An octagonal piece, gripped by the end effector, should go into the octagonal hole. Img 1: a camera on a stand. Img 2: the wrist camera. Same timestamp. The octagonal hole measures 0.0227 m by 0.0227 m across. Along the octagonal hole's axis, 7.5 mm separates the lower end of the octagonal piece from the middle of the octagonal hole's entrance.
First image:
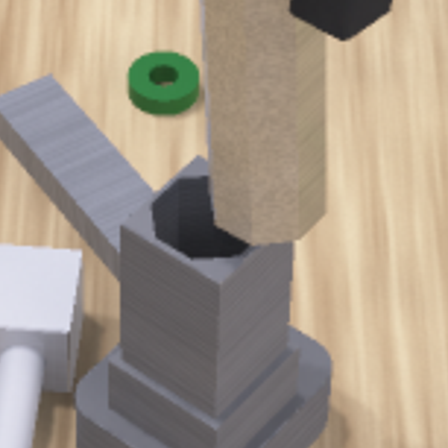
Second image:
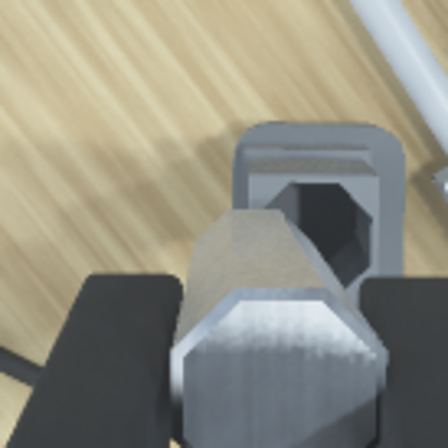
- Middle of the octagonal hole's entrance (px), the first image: (208, 216)
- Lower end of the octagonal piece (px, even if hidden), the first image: (267, 206)
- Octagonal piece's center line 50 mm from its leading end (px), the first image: (262, 20)
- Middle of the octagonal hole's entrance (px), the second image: (313, 240)
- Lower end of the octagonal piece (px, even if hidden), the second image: (253, 267)
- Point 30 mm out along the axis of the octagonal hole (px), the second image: (319, 267)
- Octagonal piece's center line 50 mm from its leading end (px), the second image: (263, 314)
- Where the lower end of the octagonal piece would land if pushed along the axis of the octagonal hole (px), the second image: (253, 260)
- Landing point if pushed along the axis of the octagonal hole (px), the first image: (266, 231)
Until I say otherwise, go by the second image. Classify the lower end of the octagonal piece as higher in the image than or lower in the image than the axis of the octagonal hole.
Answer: Lower
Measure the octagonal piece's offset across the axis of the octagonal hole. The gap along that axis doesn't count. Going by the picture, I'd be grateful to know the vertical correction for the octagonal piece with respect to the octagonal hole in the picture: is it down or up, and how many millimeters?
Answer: Up, 4 mm
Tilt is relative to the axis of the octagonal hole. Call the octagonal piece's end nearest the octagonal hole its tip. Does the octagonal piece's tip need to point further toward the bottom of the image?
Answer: No
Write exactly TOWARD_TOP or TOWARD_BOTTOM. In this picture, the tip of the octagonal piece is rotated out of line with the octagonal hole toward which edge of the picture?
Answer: TOWARD_BOTTOM
